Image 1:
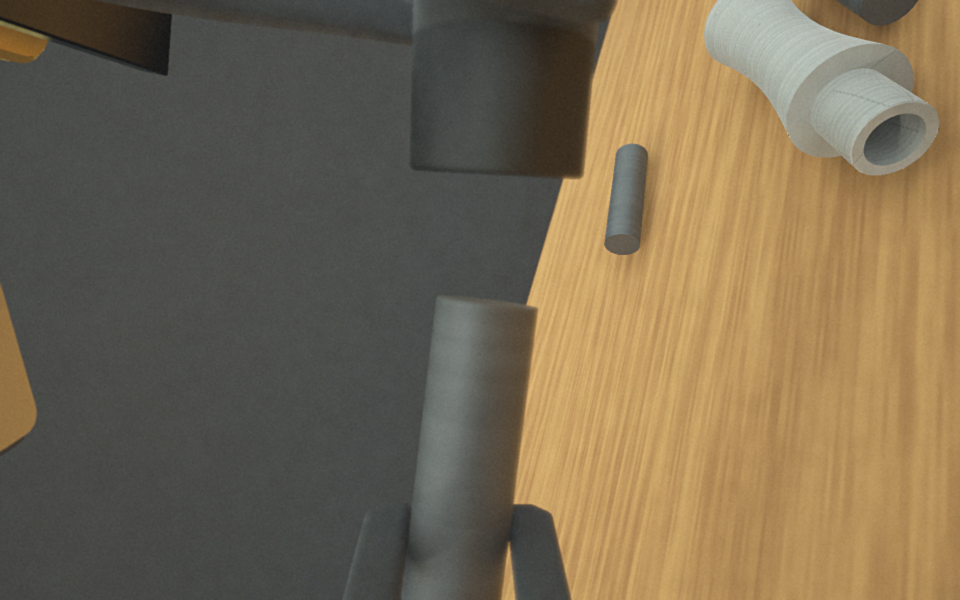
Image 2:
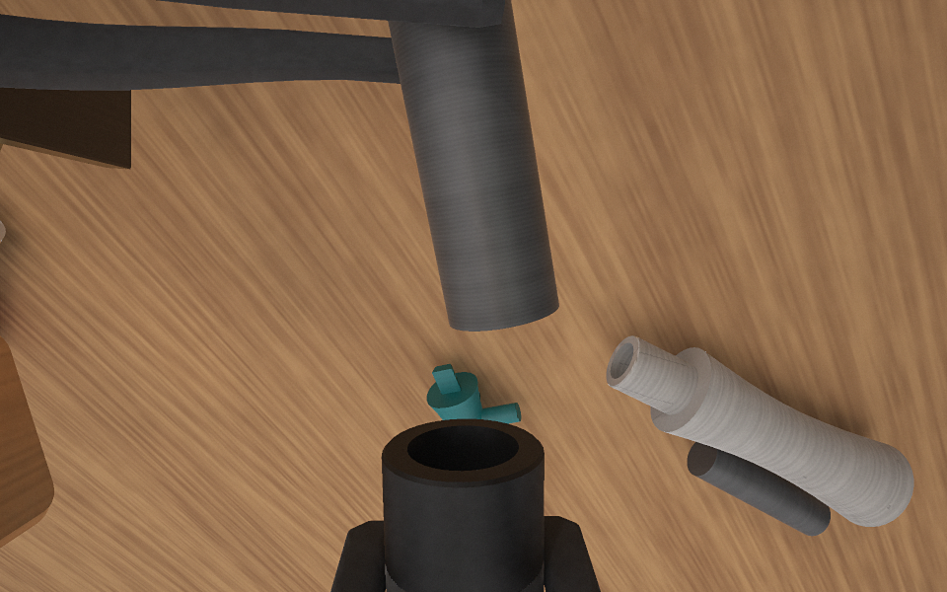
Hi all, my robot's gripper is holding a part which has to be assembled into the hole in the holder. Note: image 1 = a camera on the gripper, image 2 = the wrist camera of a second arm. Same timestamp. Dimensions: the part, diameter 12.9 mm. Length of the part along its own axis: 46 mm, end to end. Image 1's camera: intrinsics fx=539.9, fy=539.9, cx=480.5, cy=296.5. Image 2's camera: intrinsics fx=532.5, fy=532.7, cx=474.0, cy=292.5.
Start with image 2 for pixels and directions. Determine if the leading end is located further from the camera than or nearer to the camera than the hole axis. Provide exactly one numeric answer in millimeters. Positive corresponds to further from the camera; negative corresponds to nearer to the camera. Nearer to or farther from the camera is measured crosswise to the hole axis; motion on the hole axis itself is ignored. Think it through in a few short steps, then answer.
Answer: Image 2: leading end at (503, 313), hole at (463, 445)
Image 1: leading end at (487, 301), hole at (496, 174)
Let g be the gap along the axis, d the offset away from image 2's camera, and s the offset to the right in image 2
s ≈ 4.9 mm
In image 2 it looks 14.7 mm out along the axis: 0.92 g + 0.39 d - 0.02 s = 14.7
In image 1 it looks -0.2 mm across the axis (right is positive): 0.99 d - 0.12 s = -0.2
Solving: g = 15.9 mm, d = 0.4 mm
So: 0.4
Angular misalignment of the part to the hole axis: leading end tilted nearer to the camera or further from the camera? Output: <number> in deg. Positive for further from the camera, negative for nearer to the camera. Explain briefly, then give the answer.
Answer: If it were straight, the part would be seen about 81° from end-on
It's seen about 76° from end-on
Its rear end leans 81 - 76 = 5° nearer to the camera, so its leading end points further from the camera
So: 5
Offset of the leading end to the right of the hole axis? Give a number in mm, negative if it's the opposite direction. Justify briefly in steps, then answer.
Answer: Leading end at (503, 313), hole at (463, 445)
Gap along the axis ≈ 15.8 mm
Pushed straight in, it lands at (504, 444)
Its miss has a component of 41.5 px to the right
Scale that way ≈ 8.39 px/mm
Offset = 41.5 / 8.39 = 4.9 mm
So: 4.9
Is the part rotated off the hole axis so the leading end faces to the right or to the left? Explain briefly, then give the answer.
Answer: Leading end at (503, 313)
30 mm back along its center line: (454, 40)
If it were straight, that would be at (502, 42)
The difference has a component of 47.6 px to the left
At about 9.33 px/mm, that's 47.6 / 9.33 = 5.1 mm
Its rear end leans asin(5.1 / 30) = 10° that way, so its leading end points to the right
So: Right
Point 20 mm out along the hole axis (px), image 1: (486, 345)
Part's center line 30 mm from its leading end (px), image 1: (459, 531)
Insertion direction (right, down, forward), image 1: [0.05, -0.97, -0.22]
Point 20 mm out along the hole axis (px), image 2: (460, 278)
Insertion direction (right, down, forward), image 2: [0.01, 0.99, 0.12]
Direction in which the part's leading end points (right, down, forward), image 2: [0.18, 0.96, 0.20]
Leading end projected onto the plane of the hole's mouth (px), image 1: (494, 174)
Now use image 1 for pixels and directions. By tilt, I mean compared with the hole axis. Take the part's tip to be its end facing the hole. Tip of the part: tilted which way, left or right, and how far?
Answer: 4° to the right
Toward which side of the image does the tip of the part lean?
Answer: Right
